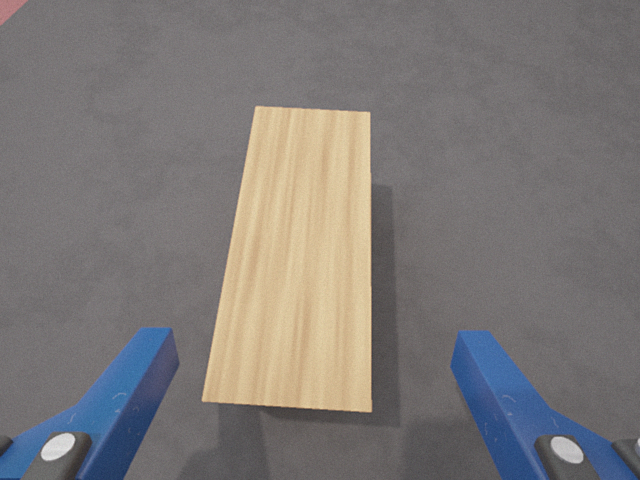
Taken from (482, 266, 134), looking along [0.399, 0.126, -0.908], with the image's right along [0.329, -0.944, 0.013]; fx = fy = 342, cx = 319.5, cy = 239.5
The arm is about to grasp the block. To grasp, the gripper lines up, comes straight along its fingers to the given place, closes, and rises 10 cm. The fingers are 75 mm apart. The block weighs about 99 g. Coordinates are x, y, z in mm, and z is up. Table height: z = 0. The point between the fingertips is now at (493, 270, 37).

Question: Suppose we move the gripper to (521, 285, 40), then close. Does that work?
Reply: Yes
